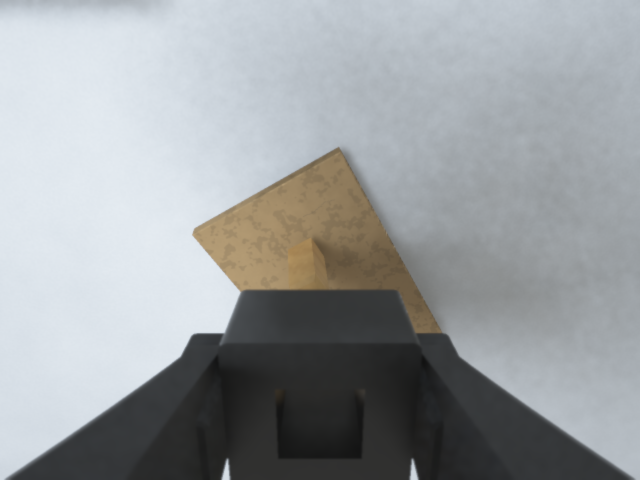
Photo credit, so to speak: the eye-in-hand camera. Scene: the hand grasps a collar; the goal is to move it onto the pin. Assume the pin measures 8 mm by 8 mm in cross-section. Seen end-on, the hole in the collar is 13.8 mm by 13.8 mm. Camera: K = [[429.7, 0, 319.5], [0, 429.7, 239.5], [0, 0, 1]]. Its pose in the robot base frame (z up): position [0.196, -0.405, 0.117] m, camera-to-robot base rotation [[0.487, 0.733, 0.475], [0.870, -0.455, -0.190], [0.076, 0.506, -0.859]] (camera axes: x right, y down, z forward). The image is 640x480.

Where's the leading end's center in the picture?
x=319, y=357
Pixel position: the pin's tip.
x=309, y=293
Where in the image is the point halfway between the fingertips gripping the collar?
x=319, y=367
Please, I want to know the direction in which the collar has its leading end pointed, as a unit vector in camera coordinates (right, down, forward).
[0.00, -0.33, 0.94]
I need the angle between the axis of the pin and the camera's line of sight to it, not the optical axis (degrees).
37.6°
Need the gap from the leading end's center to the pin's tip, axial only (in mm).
28.9 mm
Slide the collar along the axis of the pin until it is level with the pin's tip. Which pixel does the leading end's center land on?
x=311, y=274
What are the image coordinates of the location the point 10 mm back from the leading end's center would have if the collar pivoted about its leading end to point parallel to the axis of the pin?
x=324, y=399
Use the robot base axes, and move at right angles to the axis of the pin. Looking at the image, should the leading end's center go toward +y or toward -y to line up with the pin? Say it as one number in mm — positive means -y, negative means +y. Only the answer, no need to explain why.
3.4
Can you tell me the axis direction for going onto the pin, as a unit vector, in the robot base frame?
[0.00, 0.00, -1.00]
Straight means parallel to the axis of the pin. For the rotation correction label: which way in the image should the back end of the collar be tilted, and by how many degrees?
Right, 3.6°
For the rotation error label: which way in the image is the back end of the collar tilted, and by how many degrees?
Left, 3.6°
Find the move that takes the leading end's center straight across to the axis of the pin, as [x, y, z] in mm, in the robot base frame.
[5.1, -3.4, 0.0]
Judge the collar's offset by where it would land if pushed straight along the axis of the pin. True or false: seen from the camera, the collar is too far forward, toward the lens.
True
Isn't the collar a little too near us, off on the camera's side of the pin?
Yes
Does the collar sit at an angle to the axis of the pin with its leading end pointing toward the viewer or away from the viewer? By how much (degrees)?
Away, 11.3°
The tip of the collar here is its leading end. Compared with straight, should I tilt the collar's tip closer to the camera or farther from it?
Closer to the camera.
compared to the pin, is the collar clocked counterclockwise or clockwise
clockwise
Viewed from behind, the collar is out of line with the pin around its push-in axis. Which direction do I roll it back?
Counterclockwise
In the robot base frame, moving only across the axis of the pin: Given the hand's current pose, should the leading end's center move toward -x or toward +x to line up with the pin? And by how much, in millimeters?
+x, 5.1 mm
